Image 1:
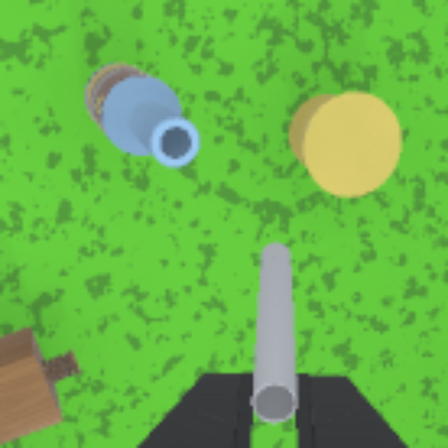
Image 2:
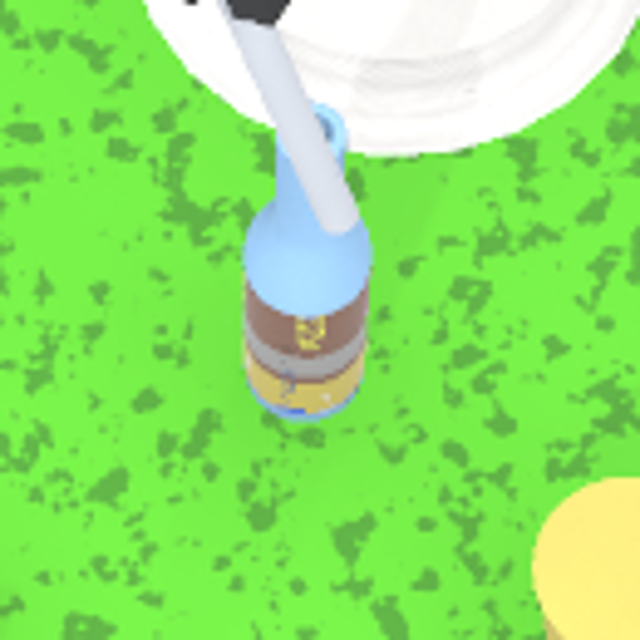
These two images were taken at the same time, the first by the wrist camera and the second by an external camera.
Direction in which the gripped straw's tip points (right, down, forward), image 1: [0.00, -0.28, 0.96]
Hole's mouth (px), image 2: [311, 132]
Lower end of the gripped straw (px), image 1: [276, 256]
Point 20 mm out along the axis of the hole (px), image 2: [312, 75]
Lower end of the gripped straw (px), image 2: [339, 217]
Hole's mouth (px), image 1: [175, 142]
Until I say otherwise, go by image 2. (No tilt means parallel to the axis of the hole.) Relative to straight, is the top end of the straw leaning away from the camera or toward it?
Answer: It leans 9 degrees away from the camera.
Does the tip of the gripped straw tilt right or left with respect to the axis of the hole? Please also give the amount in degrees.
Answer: Right, 16 degrees
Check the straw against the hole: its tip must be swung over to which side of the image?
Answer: Left
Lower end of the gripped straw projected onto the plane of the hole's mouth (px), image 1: [245, 228]
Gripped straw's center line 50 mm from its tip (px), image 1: [275, 345]
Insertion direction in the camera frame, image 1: [-0.32, -0.27, 0.91]
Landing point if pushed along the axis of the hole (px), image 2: [336, 282]
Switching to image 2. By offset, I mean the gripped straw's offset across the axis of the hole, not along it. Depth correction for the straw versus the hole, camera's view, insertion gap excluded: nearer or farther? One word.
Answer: farther
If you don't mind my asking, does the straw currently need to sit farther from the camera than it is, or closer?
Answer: farther
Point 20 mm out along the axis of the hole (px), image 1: [195, 158]
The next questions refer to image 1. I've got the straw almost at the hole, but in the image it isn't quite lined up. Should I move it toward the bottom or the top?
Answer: top
